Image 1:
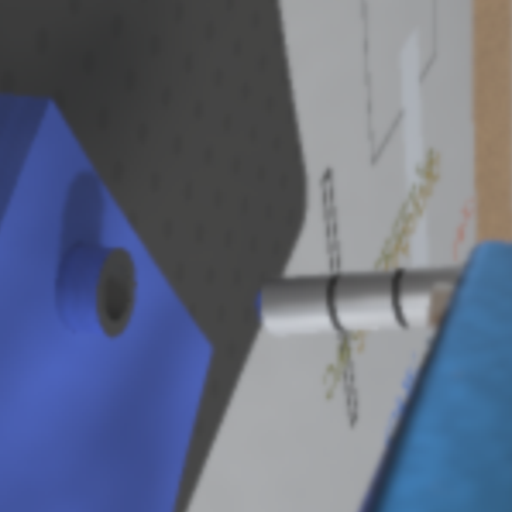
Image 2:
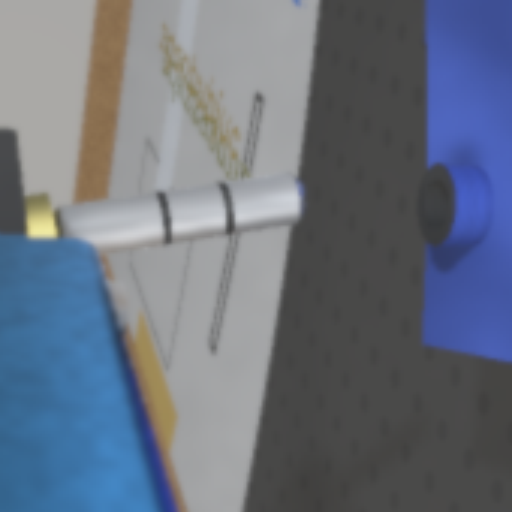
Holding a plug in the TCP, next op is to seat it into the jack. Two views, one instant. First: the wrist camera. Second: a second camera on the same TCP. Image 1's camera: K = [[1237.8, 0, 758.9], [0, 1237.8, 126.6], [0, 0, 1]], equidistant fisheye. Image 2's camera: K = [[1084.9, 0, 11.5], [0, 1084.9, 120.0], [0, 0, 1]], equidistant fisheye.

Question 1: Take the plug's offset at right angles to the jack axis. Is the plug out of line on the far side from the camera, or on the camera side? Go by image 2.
On the far side from the camera, 0.9 mm.
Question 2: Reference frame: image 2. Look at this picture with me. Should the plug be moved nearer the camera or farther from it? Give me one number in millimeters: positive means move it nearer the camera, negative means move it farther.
+0.9 mm
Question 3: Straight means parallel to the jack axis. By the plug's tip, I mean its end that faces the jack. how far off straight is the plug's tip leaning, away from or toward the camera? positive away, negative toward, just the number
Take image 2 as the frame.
-5°
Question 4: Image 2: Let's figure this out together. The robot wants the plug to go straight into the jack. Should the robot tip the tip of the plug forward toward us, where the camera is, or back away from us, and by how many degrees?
Back away from us, 5 degrees.
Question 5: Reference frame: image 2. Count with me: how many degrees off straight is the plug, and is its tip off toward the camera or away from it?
5 degrees, toward the camera.
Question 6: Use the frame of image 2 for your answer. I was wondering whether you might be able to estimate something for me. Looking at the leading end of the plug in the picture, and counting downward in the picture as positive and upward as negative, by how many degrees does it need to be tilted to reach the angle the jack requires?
+10°
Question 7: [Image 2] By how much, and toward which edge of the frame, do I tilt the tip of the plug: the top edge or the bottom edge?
10° toward the bottom edge
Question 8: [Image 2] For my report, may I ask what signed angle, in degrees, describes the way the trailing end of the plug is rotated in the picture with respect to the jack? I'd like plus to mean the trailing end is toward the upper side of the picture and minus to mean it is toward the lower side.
-10°
